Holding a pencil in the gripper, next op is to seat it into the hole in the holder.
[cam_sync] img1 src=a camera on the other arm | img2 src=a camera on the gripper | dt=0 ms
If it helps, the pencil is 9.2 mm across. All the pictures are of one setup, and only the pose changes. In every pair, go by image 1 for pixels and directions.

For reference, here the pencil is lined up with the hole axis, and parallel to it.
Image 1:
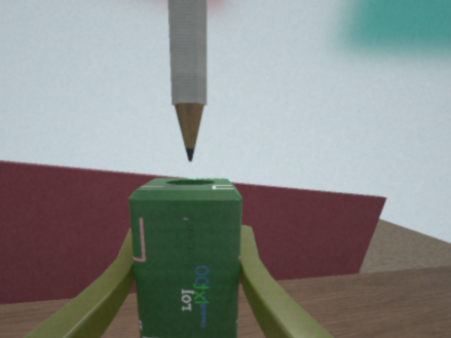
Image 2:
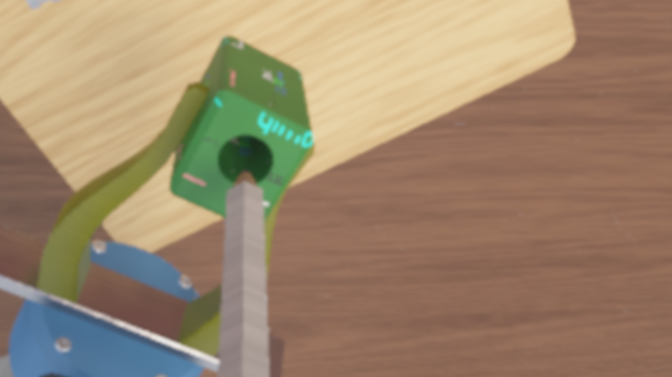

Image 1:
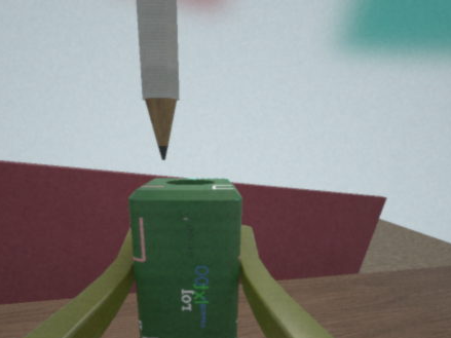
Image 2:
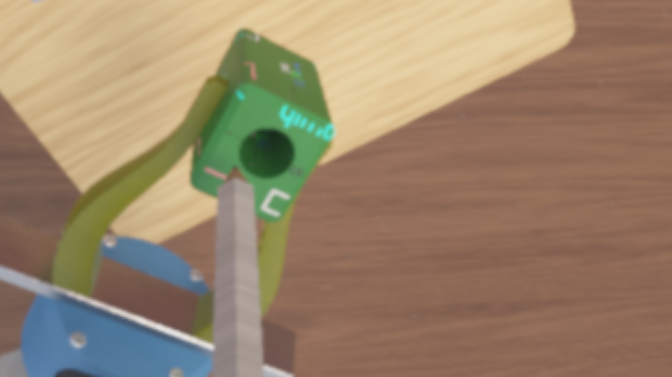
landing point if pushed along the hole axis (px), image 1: (164, 183)
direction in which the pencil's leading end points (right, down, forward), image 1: [0.00, 0.95, 0.32]

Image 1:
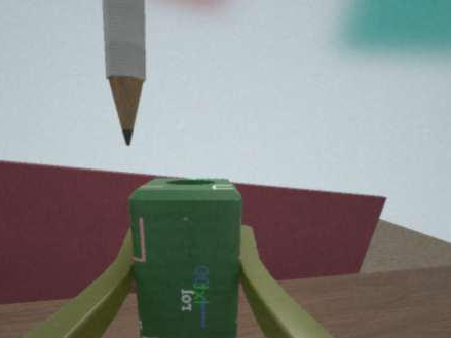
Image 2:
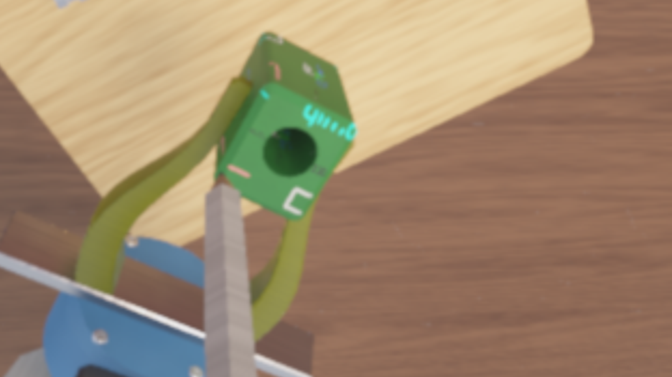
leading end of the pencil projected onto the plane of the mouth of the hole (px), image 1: (131, 185)
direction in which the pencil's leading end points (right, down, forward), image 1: [-0.05, 0.96, 0.29]
